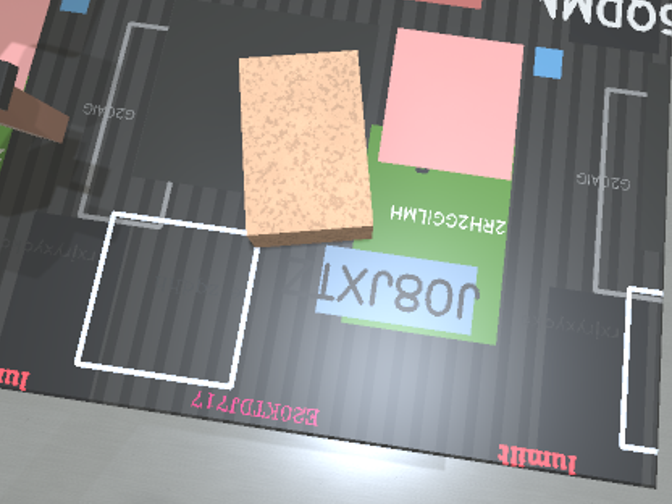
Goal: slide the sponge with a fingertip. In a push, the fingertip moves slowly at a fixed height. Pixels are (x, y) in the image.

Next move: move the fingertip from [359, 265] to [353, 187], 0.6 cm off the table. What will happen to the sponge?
It slides, and turns counterclockwise by about 15° (seen from above).
